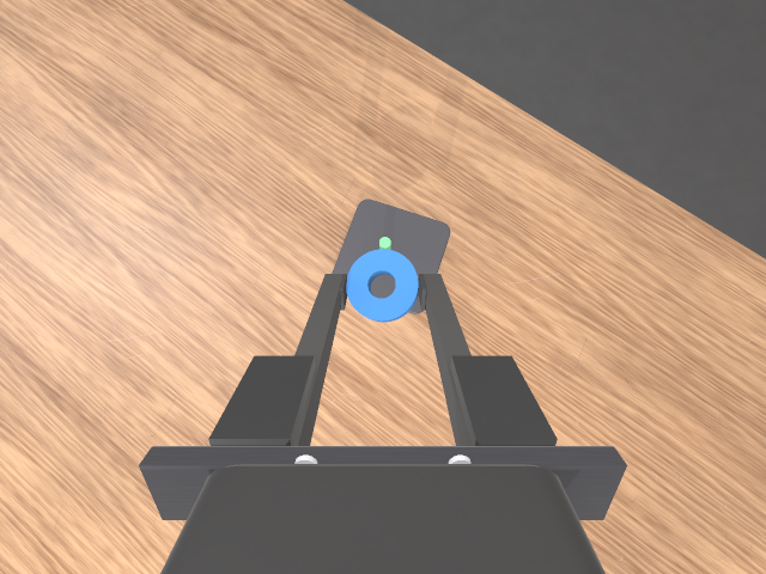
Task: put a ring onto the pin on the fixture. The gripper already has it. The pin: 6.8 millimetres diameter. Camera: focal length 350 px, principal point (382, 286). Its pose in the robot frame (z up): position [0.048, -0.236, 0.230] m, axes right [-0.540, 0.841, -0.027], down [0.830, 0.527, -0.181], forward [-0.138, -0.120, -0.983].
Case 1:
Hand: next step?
Tilt the ring's top 6° to the right, pivoting on its lower end. Shift the ring 28.8 mm toward the top of the picture. Then slide it straight on.
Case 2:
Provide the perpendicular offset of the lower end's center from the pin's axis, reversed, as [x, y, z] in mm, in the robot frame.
[-24.4, -15.4, 0.0]
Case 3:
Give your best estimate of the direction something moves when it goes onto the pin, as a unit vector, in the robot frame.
[0.00, 0.00, -1.00]
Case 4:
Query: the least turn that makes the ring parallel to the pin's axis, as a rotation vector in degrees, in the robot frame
[-5, -4, 0]
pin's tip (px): (384, 242)
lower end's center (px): (384, 287)
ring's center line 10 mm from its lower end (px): (381, 284)
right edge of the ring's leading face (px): (418, 286)
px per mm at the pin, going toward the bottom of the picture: 1.6
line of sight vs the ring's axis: 12°
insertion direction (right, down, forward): [0.03, 0.18, 0.98]
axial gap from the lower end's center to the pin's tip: 10.7 mm
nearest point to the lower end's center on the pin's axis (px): (384, 236)
